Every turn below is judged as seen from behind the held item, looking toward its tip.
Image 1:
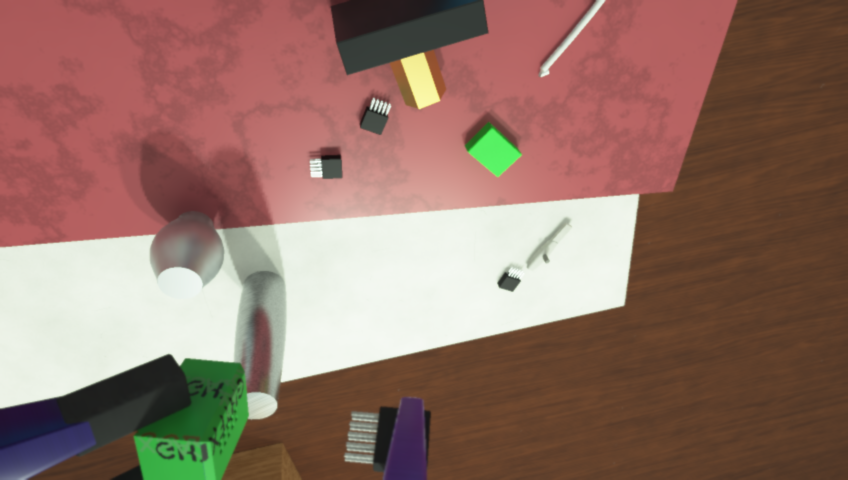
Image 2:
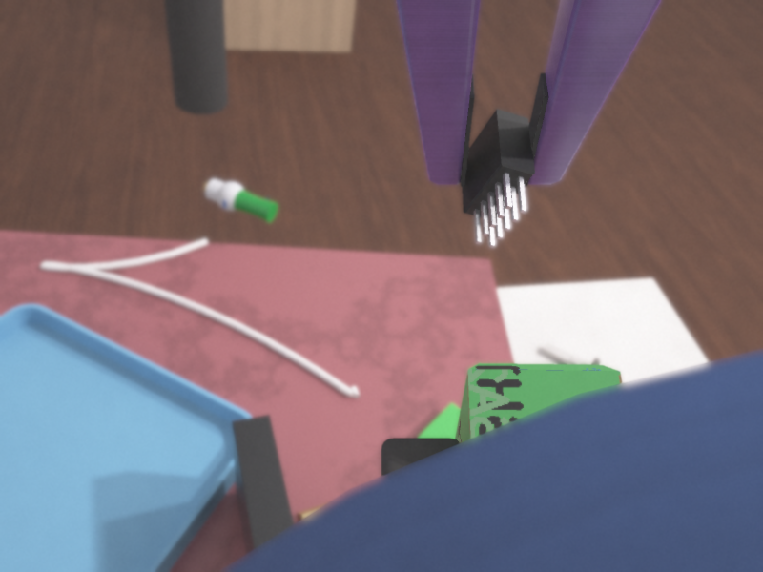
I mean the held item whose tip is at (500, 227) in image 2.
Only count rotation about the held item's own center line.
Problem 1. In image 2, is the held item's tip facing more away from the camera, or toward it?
toward
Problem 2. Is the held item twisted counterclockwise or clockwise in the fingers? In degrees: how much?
counterclockwise, 22°
